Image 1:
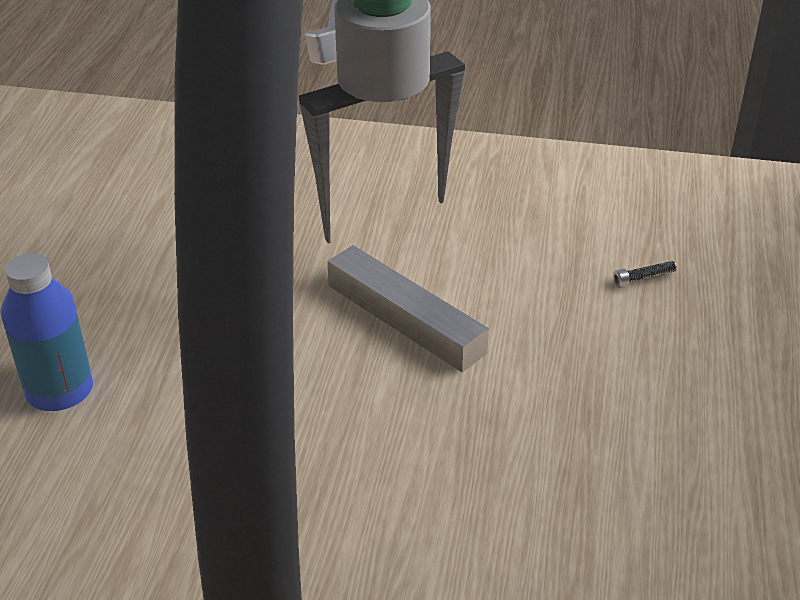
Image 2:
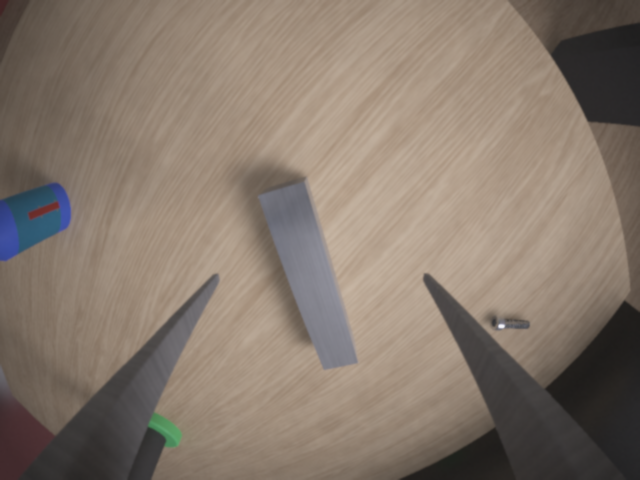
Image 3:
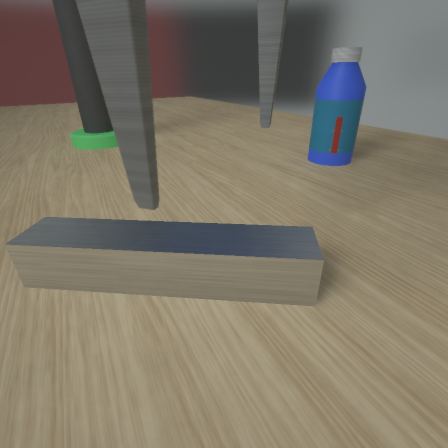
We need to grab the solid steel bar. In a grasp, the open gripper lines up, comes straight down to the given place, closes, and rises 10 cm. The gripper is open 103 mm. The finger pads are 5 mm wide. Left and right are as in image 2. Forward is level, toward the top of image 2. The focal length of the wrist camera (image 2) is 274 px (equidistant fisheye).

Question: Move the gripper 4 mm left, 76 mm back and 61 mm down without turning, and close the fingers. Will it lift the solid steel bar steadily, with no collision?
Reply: No
